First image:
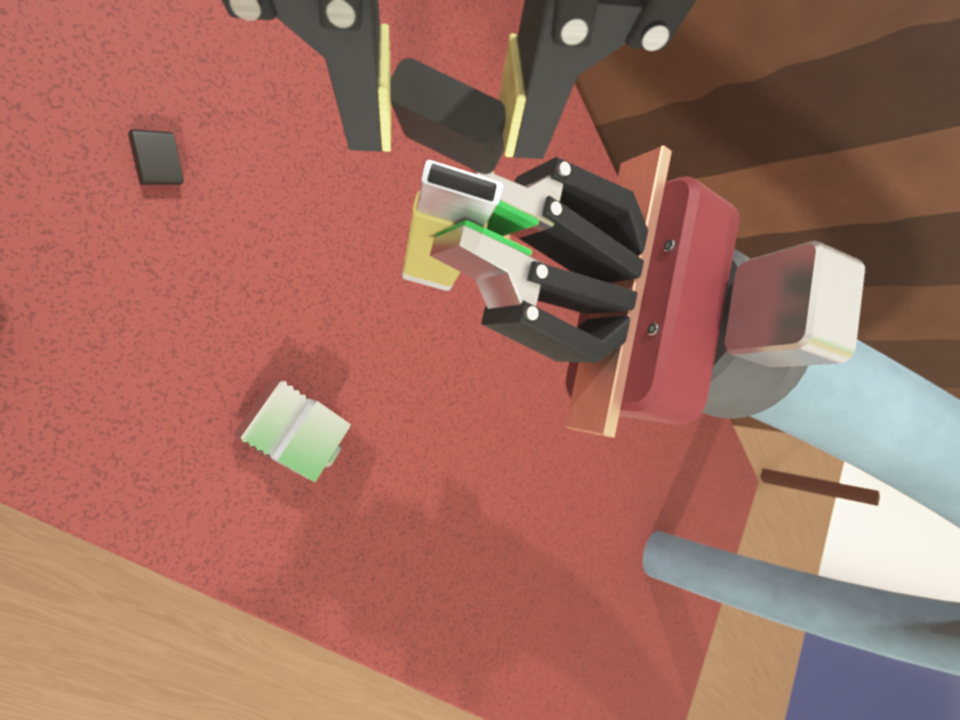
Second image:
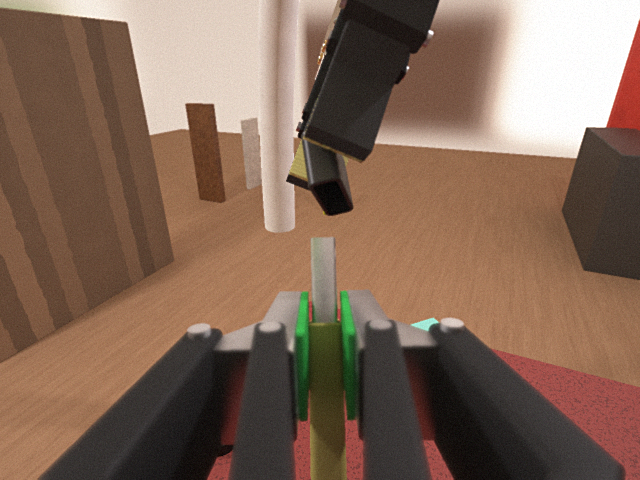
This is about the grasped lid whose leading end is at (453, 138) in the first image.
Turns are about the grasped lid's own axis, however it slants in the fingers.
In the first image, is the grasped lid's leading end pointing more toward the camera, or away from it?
Away

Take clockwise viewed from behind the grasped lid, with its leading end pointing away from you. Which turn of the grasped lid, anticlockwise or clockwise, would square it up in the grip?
Anticlockwise
